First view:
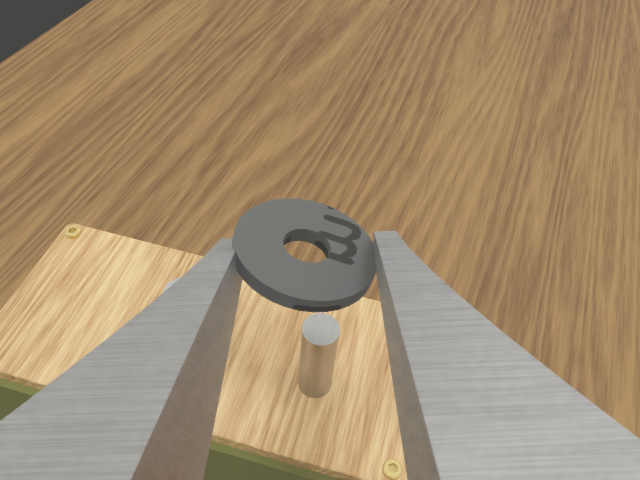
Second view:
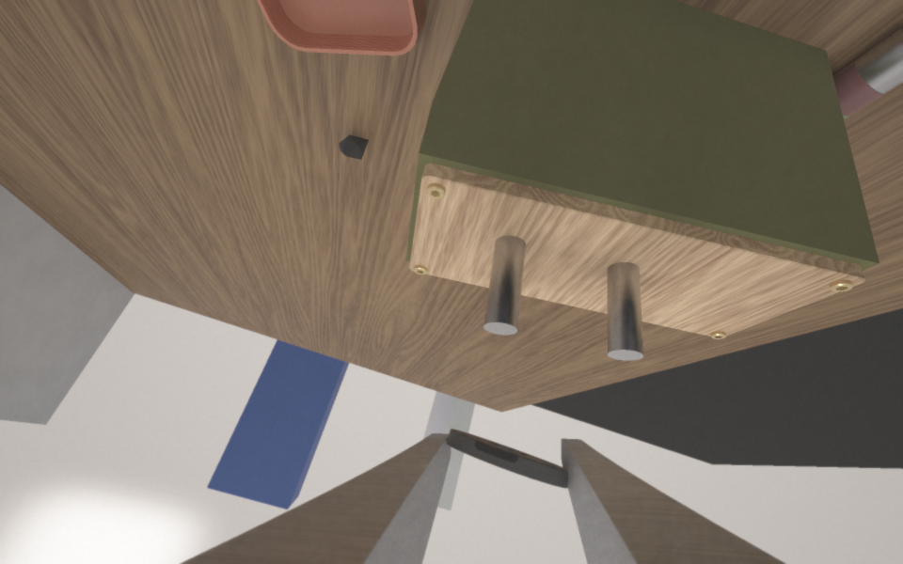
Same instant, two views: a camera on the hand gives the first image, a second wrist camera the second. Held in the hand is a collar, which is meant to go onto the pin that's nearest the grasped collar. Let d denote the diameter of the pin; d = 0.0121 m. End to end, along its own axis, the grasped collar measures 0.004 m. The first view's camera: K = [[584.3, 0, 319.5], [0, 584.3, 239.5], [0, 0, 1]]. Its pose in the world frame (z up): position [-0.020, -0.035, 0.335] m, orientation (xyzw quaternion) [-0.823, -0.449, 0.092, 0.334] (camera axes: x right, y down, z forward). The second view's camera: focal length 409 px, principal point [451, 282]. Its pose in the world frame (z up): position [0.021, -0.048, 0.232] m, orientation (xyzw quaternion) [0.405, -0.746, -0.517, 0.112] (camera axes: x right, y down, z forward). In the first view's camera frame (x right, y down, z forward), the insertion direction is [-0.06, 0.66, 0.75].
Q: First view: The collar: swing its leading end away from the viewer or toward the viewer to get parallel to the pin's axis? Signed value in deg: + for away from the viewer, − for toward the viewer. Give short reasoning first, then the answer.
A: Leading end at [303, 257]
10 mm back along its center line: [311, 228]
If it were straight, that would be at [305, 231]
The difference has a component of 4.0 px away from the viewer
At about 2.99 px/mm, that's 4.0 / 2.99 = 1.3 mm
Its rear end leans asin(1.3 / 10) = 7° that way, so its leading end points toward the viewer
=> 7
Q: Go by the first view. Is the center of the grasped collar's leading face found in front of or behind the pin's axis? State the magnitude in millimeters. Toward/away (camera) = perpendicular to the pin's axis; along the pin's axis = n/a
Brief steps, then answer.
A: The first view: leading end at [303, 257], pin at [321, 328]
The second view: leading end at [509, 449], pin at [500, 328]
Let g be the gap along the axis, d the offset away from the first view's camera, and s the offset to the right in the first view
s ≈ -6.8 mm
In the first view it looks 17.7 mm out along the axis: 0.54 g + 0.84 d + 0.03 s = 17.7
In the second view it looks 35.7 mm out along the axis: 0.94 g + 0.35 d - 0.01 s = 35.7
Solving: g = 39.4 mm, d = -4.0 mm
=> in front, 4.0 mm
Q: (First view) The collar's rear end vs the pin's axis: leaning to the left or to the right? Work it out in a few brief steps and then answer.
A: Leading end at [303, 257]
10 mm back along its center line: [311, 228]
If it were straight, that would be at [305, 231]
The difference has a component of 6.6 px to the right
At about 4.03 px/mm, that's 6.6 / 4.03 = 1.6 mm
Its rear end leans asin(1.6 / 10) = 9° that way, so its leading end points to the left
=> right
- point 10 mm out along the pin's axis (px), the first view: [323, 310]
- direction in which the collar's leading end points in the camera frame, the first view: [-0.23, 0.73, 0.64]
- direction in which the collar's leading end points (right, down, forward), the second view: [0.31, -0.90, 0.29]
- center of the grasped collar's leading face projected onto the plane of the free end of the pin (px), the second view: [520, 327]
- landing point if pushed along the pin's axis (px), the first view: [298, 338]
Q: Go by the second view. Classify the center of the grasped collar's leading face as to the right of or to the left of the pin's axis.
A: right
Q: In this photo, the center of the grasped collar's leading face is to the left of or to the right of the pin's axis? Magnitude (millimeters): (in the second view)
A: right, 7.0 mm
